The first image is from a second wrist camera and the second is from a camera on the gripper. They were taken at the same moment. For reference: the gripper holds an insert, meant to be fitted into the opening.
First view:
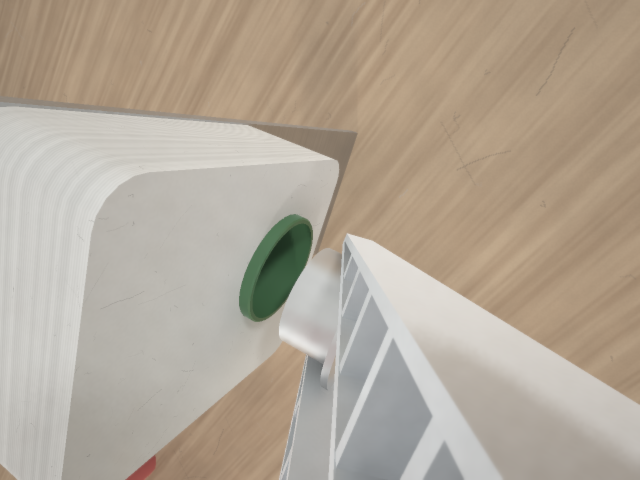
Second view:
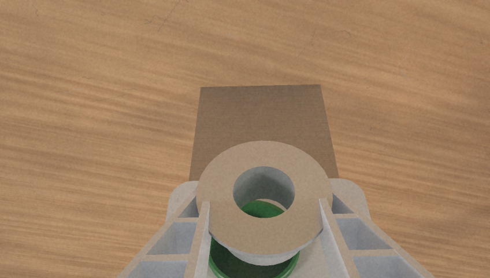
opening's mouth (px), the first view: (284, 271)
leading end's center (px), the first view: (308, 294)
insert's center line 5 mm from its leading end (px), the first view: (323, 302)
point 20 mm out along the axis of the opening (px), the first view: (345, 303)
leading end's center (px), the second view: (263, 222)
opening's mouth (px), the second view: (252, 239)
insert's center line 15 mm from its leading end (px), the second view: (263, 196)
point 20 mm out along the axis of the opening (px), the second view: (250, 207)
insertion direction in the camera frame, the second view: [0.03, 0.68, 0.73]
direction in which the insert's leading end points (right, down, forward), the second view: [0.03, 0.68, 0.73]
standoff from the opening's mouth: 8.5 mm
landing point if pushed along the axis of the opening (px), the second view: (263, 235)
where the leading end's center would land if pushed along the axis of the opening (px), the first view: (283, 281)

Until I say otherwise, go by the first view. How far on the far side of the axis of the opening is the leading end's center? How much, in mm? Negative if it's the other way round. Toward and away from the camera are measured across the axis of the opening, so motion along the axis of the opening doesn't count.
+3.3

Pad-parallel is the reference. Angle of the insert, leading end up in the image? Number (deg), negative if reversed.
0.0

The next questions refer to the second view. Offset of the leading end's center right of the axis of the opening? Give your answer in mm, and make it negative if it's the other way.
+3.9

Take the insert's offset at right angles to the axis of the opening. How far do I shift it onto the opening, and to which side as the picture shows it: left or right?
3.9 mm to the left
